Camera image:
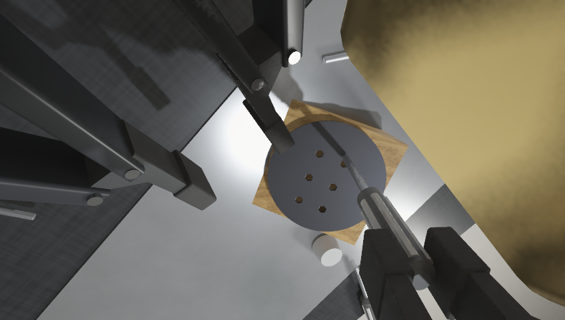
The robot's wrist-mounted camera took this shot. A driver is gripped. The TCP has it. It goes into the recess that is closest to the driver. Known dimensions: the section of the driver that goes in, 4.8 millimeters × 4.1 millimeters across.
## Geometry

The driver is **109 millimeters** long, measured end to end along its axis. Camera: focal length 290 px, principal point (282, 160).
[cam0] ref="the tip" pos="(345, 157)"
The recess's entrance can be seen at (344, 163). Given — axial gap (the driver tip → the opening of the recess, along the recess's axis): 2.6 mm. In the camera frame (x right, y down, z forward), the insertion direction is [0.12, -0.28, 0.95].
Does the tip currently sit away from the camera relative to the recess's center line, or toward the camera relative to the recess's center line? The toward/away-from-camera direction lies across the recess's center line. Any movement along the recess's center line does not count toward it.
Toward
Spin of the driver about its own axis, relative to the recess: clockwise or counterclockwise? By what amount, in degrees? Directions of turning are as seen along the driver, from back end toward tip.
Can't tell exactly from this view: somewhere between 15 degrees counterclockwise and 52 degrees counterclockwise. A closer look or another angle would help.
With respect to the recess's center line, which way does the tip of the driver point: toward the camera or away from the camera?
Toward
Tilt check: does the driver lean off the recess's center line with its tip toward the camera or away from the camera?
Toward
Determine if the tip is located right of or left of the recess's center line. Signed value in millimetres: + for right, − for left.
2.0
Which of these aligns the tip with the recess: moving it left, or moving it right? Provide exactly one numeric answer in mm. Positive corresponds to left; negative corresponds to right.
2.0
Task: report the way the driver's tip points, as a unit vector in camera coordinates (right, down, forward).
[-0.03, -0.39, 0.92]
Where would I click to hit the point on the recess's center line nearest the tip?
(344, 165)
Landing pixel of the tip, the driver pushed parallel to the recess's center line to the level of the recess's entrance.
(345, 156)
